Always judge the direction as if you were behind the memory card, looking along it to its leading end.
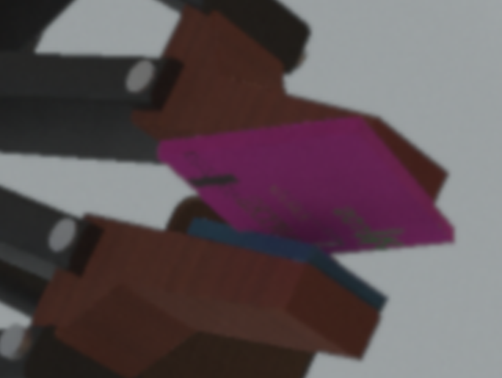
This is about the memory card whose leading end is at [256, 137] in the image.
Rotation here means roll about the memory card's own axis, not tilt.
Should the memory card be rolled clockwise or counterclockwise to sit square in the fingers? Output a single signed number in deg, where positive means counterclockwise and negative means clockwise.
24
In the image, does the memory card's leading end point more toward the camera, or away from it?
toward
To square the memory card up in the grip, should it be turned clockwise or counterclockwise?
counterclockwise
